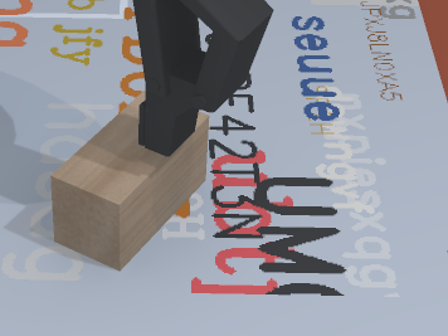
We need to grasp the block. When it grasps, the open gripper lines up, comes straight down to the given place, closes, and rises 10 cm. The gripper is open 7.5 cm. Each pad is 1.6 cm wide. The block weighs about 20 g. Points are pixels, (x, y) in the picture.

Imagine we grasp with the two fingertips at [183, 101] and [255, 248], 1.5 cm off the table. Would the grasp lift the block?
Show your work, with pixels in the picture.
Way in: clear.
The fingers overlap it by 1.2 cm from their tips.
They only catch its edge, so the first finger pushes it aside.
Answer: No
